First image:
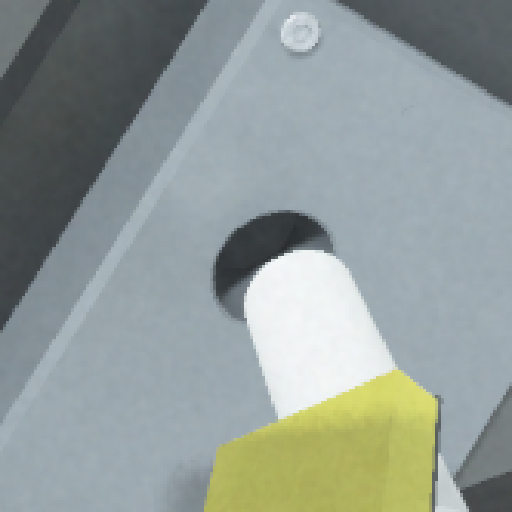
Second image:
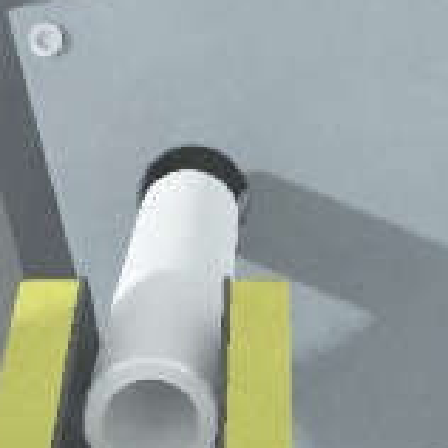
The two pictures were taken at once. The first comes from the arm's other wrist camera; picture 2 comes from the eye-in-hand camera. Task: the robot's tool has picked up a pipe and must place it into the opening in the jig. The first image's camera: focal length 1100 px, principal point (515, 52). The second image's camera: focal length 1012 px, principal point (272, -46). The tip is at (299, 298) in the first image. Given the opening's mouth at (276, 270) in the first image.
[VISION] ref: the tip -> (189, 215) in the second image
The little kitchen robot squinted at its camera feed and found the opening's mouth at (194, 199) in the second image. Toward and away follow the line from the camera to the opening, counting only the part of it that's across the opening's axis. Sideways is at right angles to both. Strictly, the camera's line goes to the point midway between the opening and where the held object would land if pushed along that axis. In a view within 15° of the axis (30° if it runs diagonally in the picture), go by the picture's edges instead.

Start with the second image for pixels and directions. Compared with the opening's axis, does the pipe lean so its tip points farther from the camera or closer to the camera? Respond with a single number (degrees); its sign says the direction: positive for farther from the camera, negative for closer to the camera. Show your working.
Tip at (189, 215)
30 mm back along its center line: (169, 323)
If it were straight, that would be at (169, 298)
The difference has a component of 25.5 px farther from the camera
At about 7.96 px/mm, that's 25.5 / 7.96 = 3.2 mm
Its back end leans asin(3.2 / 30) = 6° that way, so its tip points closer to the camera
Final answer: -6
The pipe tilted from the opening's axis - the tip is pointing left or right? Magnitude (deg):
left, 1°
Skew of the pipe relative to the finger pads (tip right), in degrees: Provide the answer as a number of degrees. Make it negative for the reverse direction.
0
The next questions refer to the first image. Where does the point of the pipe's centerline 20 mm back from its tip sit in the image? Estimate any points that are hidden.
(336, 388)
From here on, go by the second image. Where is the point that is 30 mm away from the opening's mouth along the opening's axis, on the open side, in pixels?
(176, 272)
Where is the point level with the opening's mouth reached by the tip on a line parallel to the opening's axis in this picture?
(194, 196)
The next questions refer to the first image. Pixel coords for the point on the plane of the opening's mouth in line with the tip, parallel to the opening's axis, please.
(279, 268)
